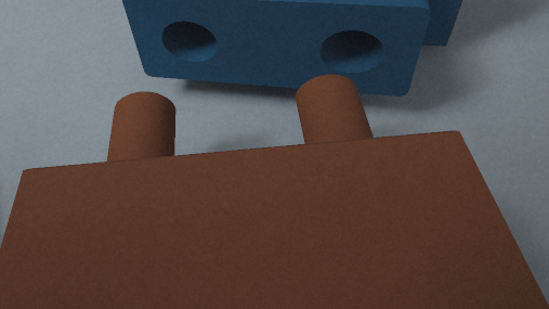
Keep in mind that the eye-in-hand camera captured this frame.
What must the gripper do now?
Tilt the gripped item's rear end 13° left, pivoting on its leading end. Shift the gripped item 3.6 mm right and 0.5 mm toward the camera. Then slide it straight in.

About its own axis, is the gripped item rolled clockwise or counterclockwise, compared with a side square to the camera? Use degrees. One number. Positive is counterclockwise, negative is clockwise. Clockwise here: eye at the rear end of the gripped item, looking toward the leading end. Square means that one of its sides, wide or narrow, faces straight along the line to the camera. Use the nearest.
0

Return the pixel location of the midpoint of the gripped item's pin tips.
[234, 99]

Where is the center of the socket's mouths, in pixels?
[267, 47]

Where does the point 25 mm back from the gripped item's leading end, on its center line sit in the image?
[252, 291]

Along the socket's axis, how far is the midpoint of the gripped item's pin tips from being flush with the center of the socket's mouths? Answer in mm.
11.0 mm

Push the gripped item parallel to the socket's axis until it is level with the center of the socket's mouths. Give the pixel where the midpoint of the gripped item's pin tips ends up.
[245, 45]
